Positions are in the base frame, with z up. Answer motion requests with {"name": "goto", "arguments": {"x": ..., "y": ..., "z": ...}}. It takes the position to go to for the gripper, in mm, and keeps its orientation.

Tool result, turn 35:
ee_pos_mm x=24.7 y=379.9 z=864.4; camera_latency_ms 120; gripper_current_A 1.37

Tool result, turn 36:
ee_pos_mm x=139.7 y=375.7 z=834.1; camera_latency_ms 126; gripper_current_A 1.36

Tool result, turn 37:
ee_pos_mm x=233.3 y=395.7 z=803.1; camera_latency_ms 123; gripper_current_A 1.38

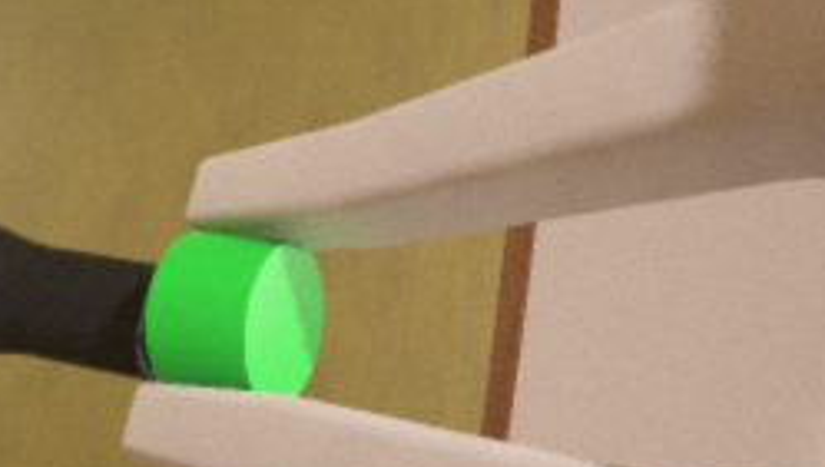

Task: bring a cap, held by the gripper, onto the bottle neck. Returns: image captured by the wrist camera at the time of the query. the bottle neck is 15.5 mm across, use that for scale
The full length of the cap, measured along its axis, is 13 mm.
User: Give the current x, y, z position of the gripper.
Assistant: x=233.3 y=395.7 z=803.1
